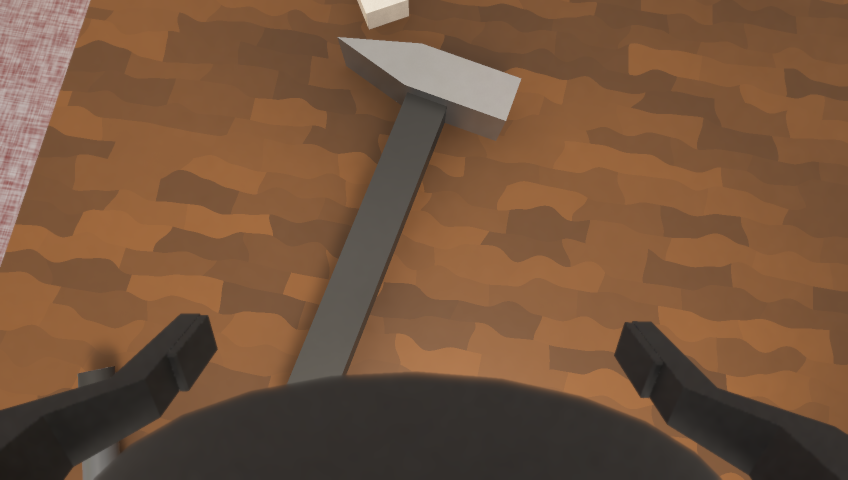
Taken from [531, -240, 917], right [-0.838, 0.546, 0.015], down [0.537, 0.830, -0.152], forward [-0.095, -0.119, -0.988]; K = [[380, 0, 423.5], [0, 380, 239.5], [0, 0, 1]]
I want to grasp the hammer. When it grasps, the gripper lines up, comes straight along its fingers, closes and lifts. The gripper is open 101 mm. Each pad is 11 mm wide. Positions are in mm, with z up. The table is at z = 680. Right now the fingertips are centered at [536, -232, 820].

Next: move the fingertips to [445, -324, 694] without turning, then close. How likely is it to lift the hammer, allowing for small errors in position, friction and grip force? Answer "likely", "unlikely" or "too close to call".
likely

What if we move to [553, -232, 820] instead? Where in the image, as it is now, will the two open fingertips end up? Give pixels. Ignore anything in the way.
[152, 370] and [564, 376]

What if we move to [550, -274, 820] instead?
[89, 222] and [479, 230]
